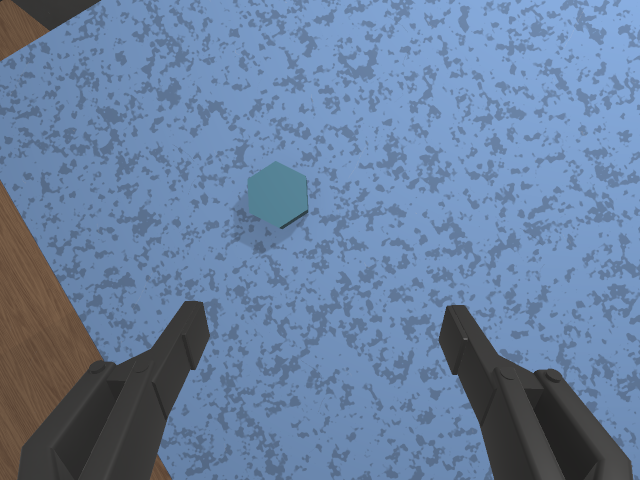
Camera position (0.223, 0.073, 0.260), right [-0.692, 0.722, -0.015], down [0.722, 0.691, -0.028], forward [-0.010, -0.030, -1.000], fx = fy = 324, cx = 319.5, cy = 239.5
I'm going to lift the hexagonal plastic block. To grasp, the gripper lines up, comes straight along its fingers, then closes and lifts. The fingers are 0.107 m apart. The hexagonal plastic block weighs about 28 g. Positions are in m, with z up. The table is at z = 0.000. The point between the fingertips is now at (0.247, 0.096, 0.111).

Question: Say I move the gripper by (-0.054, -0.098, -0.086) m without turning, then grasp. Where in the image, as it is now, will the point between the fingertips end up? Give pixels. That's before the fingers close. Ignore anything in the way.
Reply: (277, 147)

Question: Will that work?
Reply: No.

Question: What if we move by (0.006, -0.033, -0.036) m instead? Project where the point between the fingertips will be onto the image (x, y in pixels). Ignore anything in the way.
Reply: (273, 274)

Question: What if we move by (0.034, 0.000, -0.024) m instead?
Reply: (279, 357)

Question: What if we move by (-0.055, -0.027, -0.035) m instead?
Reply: (356, 203)

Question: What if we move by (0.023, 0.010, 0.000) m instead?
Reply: (304, 374)

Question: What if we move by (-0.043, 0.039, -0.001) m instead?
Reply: (450, 311)

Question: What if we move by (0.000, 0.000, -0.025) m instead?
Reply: (323, 310)

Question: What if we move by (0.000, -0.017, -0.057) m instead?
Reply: (304, 281)

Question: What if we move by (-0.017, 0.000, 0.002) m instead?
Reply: (349, 295)
